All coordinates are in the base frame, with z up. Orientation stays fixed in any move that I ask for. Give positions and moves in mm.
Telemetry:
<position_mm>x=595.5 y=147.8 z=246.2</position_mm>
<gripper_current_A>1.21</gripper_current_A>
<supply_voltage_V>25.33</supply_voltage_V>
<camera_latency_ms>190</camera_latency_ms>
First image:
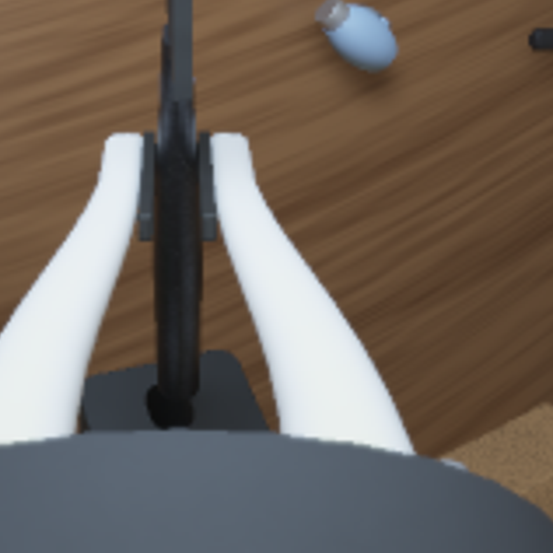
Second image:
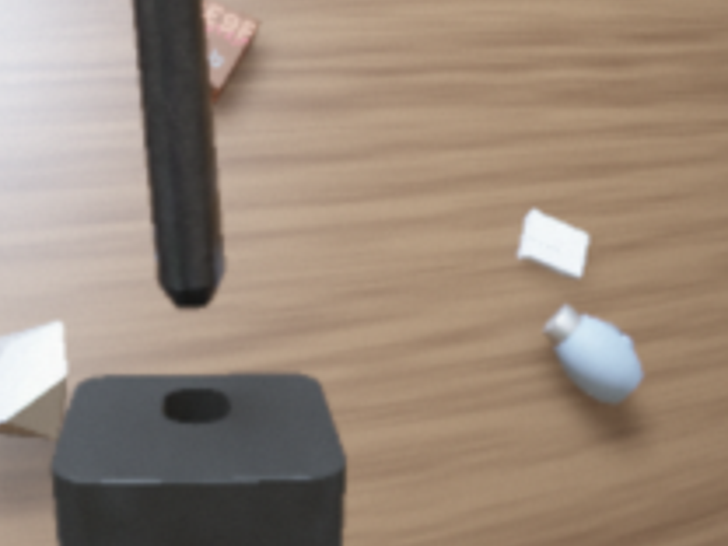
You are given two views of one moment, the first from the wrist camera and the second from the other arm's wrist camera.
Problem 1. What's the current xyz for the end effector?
x=595.5 y=147.8 z=246.2
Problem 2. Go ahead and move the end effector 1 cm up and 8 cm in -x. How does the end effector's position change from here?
x=-80.0 y=0.0 z=10.0
